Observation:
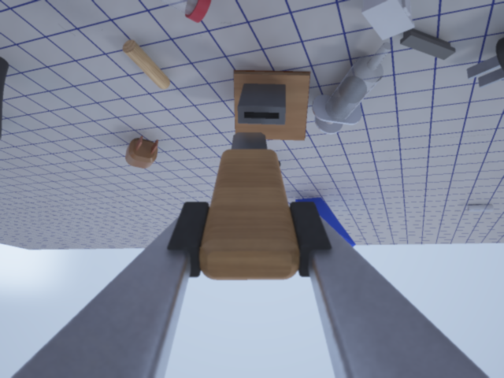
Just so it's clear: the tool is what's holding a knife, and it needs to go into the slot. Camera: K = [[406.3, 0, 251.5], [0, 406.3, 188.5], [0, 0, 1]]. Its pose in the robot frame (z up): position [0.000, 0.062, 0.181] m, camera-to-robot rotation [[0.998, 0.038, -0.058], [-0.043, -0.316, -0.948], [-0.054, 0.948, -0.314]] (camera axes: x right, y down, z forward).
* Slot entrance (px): [261, 115]
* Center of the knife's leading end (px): [249, 132]
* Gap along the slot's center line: 7.1 mm
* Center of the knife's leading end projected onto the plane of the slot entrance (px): [250, 127]
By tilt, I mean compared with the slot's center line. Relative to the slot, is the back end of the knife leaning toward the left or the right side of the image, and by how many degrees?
Toward the right side, 3 degrees
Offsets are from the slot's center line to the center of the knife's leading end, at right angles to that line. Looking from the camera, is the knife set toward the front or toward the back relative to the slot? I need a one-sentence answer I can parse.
It is set toward the back.
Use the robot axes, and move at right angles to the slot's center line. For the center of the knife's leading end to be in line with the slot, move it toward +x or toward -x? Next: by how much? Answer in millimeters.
+x, 6.1 mm
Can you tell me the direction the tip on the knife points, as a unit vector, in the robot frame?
[-0.07, -0.77, -0.63]
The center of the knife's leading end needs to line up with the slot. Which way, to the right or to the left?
Right
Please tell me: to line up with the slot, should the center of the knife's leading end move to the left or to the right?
Right
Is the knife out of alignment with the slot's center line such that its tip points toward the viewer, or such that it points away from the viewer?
Away
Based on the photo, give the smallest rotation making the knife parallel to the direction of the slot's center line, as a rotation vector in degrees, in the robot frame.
[12, -3, 3]
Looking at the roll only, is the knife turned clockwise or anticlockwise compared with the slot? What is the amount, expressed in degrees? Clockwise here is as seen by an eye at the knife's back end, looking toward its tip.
0 deg
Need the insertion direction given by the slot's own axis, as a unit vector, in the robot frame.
[0.00, -0.62, -0.78]
